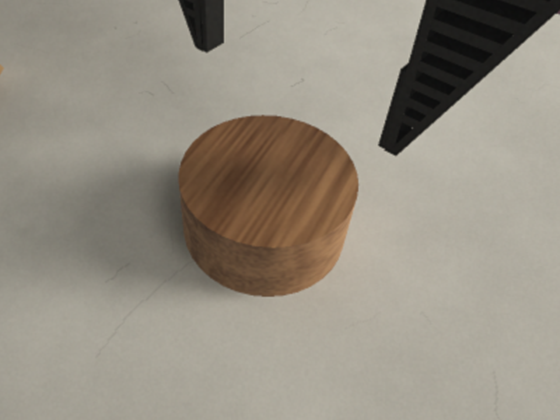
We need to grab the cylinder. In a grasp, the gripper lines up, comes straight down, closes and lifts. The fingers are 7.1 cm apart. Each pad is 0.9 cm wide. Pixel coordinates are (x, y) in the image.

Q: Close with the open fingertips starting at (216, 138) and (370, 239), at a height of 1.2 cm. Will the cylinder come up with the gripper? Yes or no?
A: Yes
